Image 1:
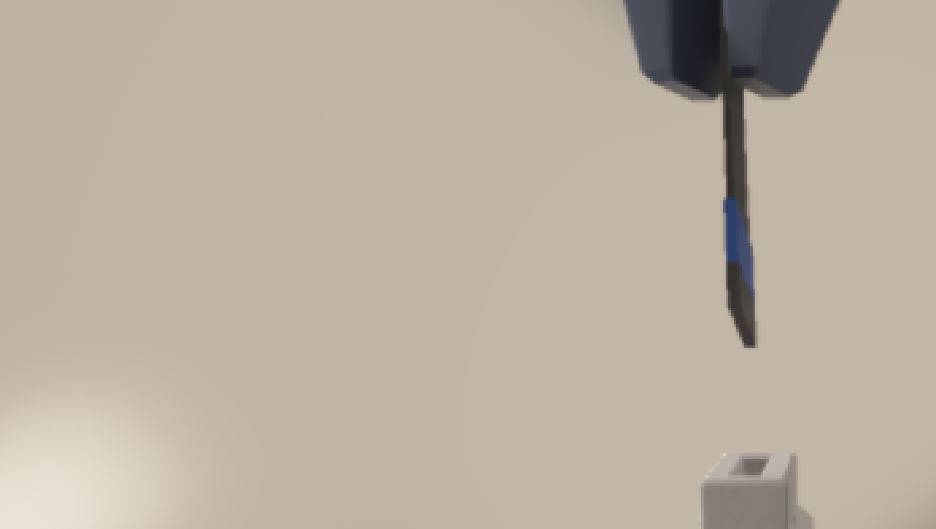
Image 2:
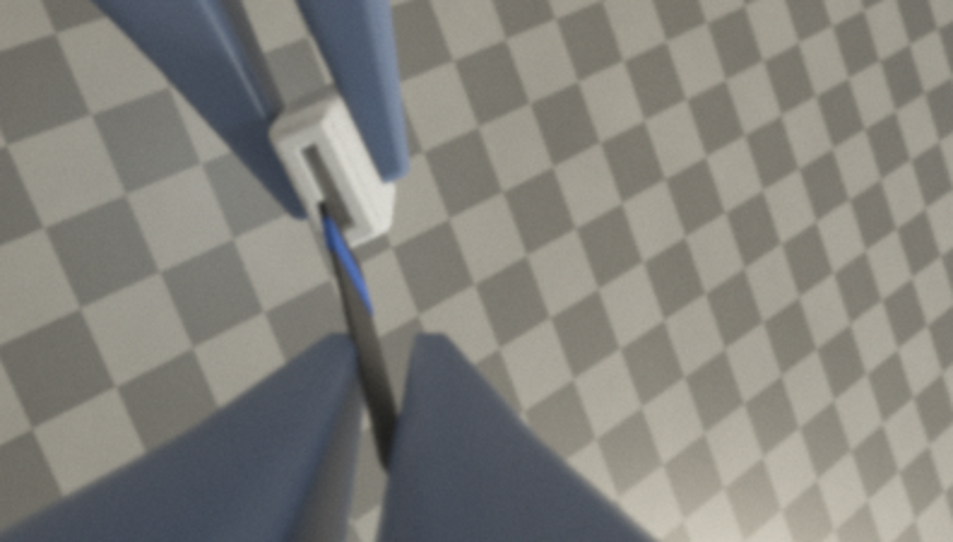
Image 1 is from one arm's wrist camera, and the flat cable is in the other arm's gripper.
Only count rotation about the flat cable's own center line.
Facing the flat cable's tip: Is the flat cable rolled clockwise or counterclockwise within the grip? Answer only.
Clockwise

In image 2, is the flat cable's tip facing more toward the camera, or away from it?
Away

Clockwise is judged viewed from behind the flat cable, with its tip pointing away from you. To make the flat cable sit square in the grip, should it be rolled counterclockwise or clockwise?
Clockwise

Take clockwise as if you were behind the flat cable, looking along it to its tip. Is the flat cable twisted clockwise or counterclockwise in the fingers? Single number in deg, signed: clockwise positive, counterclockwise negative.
-19
